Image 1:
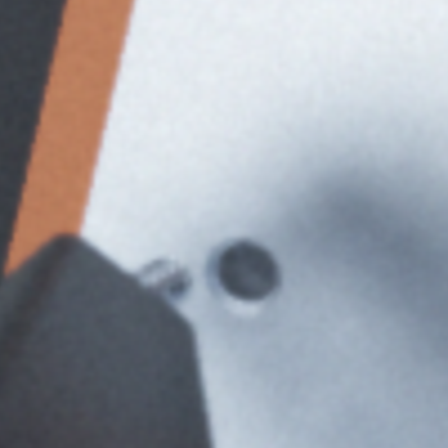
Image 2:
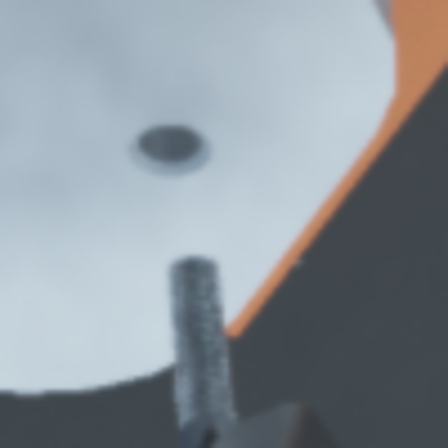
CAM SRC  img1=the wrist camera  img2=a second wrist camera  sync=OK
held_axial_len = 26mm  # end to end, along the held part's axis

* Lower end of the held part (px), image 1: (170, 281)
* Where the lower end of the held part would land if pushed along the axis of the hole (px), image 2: (195, 174)
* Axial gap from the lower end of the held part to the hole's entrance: 9.0 mm
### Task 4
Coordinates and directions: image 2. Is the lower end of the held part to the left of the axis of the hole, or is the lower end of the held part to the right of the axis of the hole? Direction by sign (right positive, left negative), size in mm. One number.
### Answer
1.9
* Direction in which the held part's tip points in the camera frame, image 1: [0.34, -0.11, 0.93]
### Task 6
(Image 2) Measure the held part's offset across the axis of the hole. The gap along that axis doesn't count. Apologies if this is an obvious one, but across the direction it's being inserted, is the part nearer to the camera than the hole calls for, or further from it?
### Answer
further
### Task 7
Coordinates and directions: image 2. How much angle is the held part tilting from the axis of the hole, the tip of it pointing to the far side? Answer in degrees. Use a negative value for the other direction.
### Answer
-4
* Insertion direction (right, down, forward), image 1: [0.24, -0.18, 0.95]
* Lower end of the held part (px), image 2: (193, 267)
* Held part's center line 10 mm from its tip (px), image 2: (203, 383)
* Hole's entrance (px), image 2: (170, 151)
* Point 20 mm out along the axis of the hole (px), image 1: (139, 372)
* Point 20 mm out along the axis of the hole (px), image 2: (163, 367)
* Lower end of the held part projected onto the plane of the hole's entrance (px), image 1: (215, 242)
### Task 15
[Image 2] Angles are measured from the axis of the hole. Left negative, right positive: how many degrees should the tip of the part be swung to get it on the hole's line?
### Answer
5°
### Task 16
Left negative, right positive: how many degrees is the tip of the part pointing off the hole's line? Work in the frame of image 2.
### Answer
-5°
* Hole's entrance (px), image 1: (243, 276)
